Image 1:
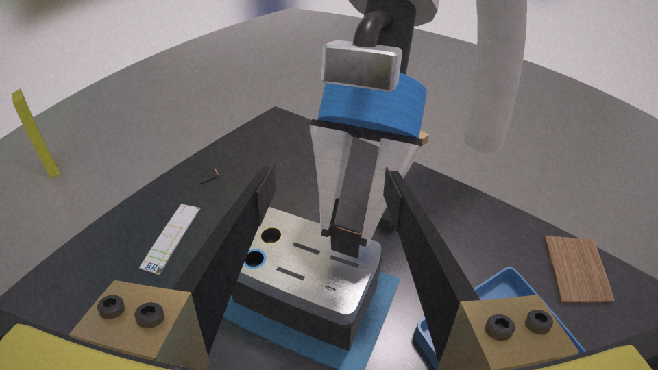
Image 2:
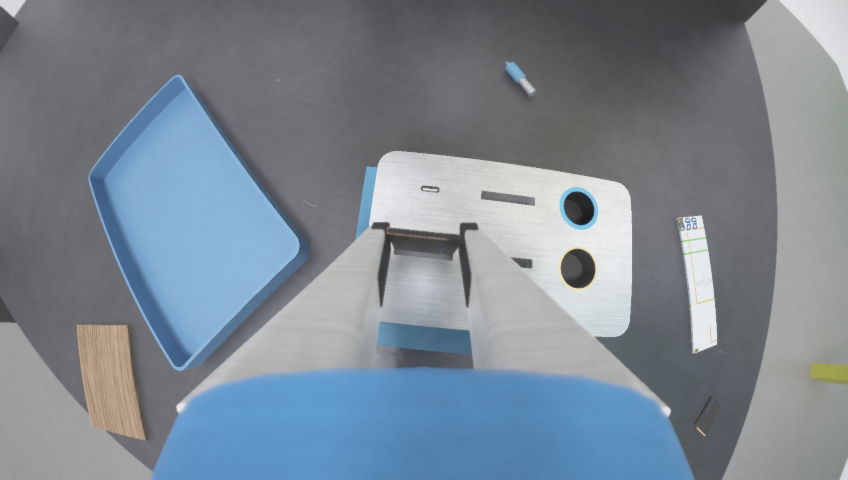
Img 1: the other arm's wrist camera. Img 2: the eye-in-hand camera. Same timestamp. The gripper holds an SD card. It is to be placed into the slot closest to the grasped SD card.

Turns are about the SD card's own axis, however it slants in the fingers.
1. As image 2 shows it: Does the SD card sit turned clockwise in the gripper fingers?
yes

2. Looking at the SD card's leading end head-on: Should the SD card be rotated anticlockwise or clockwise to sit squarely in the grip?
clockwise

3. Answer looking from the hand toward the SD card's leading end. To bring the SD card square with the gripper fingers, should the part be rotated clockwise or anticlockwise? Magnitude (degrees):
anticlockwise, 6 degrees

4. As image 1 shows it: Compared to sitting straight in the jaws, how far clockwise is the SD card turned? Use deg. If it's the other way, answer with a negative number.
6
